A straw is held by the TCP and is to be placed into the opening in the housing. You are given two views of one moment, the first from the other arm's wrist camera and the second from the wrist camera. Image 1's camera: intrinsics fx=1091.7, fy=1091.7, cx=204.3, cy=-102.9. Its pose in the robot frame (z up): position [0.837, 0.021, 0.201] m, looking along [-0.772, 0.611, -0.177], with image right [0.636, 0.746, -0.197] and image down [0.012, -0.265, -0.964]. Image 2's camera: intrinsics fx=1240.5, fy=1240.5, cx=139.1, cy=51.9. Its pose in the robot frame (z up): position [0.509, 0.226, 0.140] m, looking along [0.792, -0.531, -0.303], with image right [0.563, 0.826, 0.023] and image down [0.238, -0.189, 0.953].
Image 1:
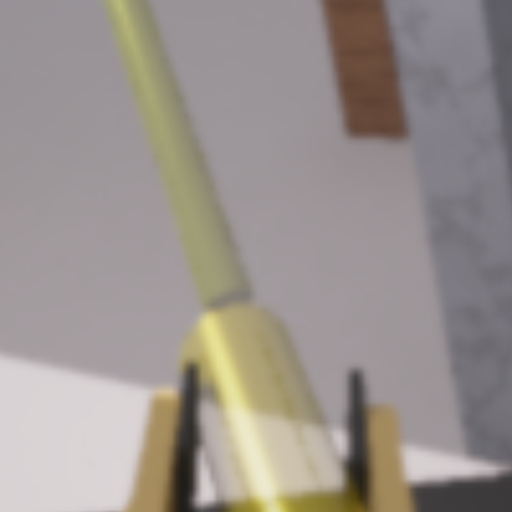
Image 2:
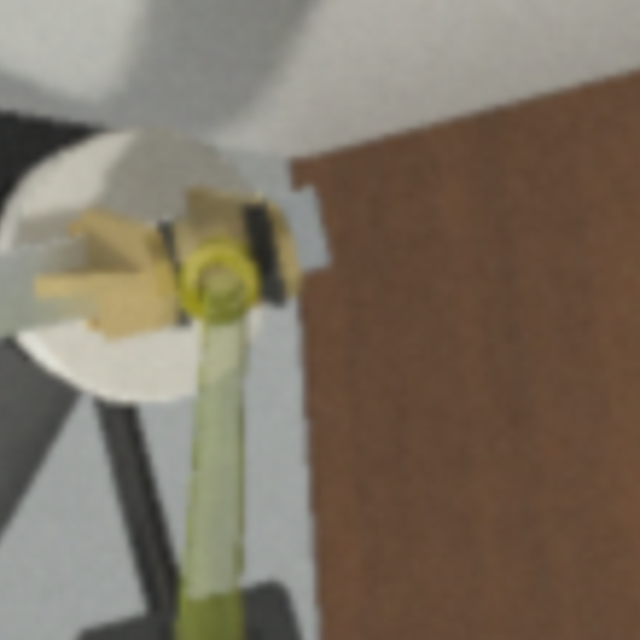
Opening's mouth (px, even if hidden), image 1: (233, 349)
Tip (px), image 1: (229, 303)
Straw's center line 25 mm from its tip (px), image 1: (181, 163)
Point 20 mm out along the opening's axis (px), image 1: (201, 259)
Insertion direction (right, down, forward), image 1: [0.23, 0.33, -0.92]
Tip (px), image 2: (226, 290)
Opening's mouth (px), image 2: (217, 286)
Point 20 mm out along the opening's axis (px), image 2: (215, 295)
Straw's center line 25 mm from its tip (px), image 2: (222, 363)
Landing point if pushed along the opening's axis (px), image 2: (226, 286)
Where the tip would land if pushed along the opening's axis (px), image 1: (244, 345)
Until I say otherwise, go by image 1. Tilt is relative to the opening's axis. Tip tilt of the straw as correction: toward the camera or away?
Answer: As correction, the tip should be tilted 24° toward the camera.
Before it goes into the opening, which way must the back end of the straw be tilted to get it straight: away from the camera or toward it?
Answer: The back end must be tilted 24° away from the camera.
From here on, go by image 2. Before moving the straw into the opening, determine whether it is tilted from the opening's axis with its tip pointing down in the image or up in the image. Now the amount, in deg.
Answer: Up, 24°
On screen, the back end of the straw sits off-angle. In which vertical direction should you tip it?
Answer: Up
